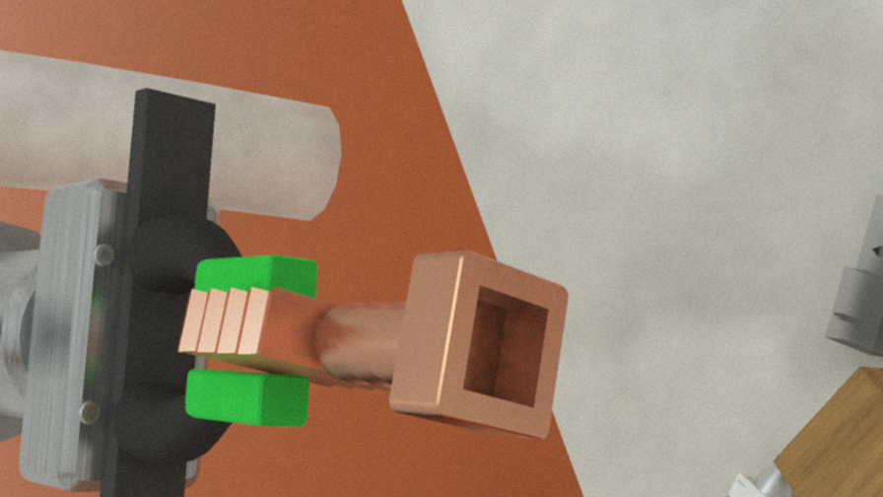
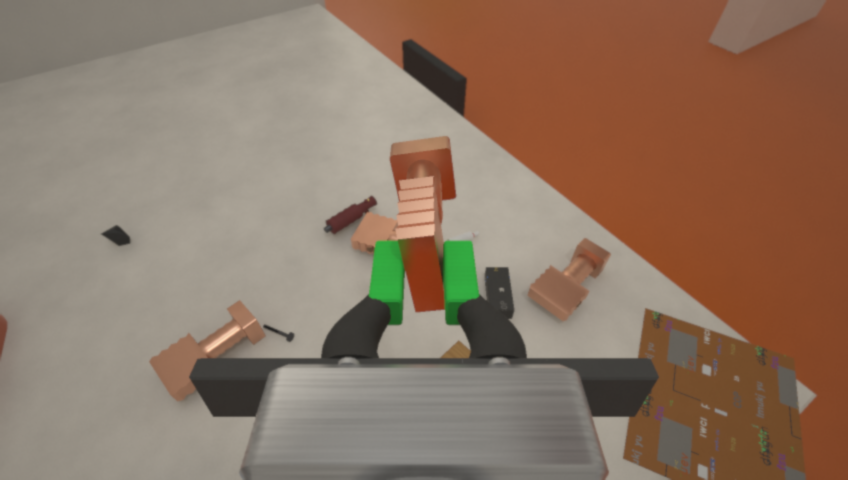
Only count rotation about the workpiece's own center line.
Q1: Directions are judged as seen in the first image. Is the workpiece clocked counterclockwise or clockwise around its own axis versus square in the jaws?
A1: clockwise
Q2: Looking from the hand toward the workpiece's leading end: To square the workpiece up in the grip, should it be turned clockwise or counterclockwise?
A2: clockwise
